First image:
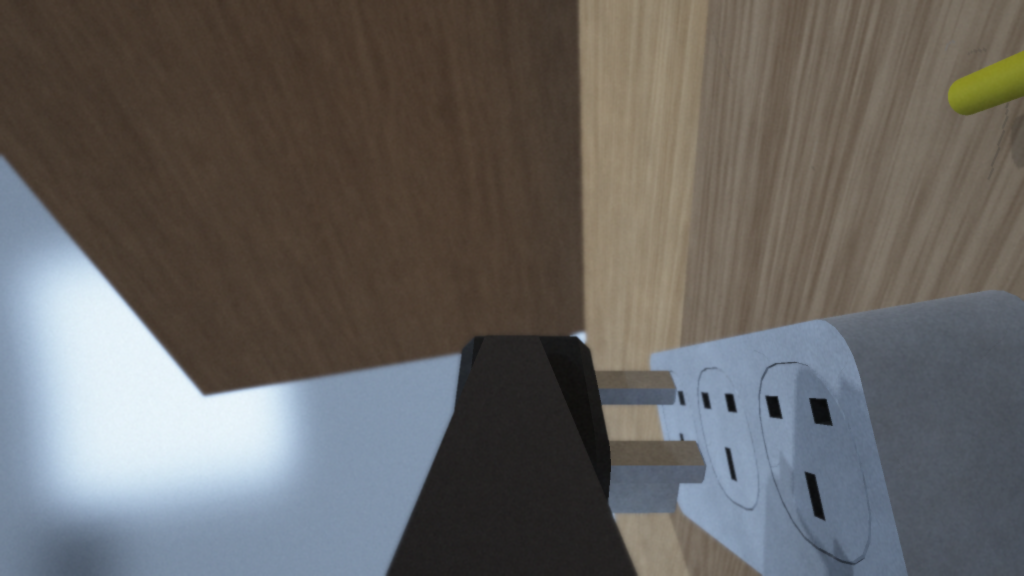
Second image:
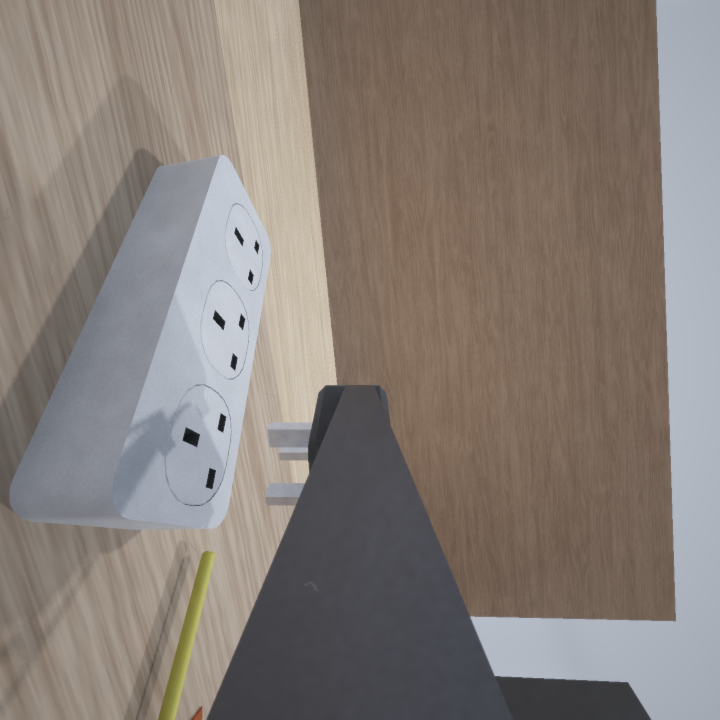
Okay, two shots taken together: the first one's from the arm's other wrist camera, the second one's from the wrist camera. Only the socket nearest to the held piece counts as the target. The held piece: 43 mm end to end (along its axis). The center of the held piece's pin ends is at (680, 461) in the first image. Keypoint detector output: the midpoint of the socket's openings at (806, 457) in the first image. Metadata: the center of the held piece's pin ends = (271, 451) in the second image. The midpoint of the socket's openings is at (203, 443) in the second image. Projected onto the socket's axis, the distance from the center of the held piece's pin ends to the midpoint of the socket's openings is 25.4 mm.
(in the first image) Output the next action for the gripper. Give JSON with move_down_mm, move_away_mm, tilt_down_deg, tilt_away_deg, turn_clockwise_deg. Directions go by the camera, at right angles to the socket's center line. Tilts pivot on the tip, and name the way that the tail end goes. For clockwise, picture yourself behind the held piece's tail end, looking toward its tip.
{"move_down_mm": 3.3, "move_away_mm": 3.9, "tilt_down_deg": 9, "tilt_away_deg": 2, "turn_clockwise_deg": -35}
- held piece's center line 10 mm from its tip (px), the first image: (628, 461)
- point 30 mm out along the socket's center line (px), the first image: (657, 482)
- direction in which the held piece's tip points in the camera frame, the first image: [1.00, 0.00, 0.00]
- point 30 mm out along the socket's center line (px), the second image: (280, 439)
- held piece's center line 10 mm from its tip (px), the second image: (298, 451)
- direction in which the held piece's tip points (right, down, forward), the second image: [-1.00, 0.00, 0.00]
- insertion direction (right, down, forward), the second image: [-0.99, 0.08, 0.14]
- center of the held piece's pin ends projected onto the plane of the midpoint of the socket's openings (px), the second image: (207, 454)
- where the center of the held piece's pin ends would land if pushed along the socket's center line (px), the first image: (808, 438)
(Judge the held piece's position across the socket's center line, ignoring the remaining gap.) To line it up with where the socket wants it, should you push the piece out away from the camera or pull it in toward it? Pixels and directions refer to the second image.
Pull in
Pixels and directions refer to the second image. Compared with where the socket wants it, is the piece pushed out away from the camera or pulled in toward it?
Pushed out
